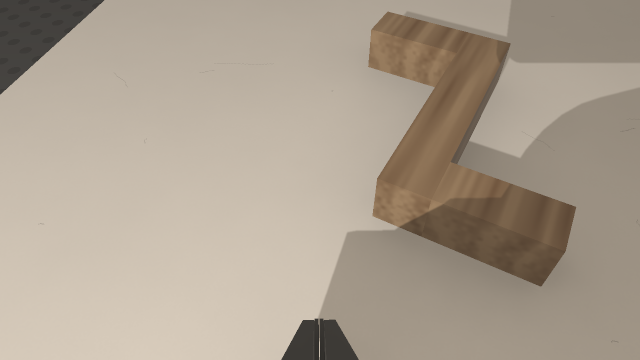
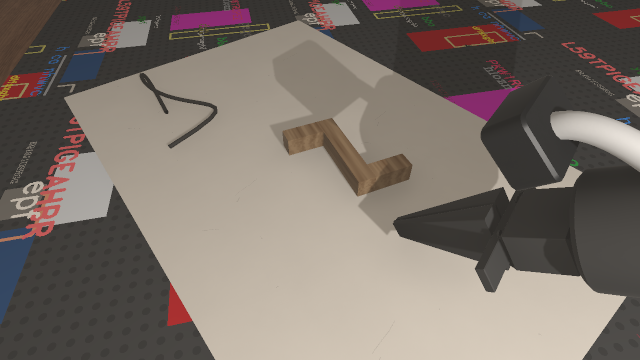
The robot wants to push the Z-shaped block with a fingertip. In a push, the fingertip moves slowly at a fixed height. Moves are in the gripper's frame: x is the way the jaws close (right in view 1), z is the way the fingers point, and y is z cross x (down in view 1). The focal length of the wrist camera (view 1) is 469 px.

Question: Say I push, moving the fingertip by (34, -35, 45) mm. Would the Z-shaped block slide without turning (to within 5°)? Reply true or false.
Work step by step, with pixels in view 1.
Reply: The push goes from (319, 342) to (417, 174).
In view 1, it goes mostly up.
The center of mass is at (448, 121). Projected to the push's height, it's at (450, 112).
The push's line passes through the center of mass.
Pushing up, through the center of mass, slides it with almost no turn.
Answer: true
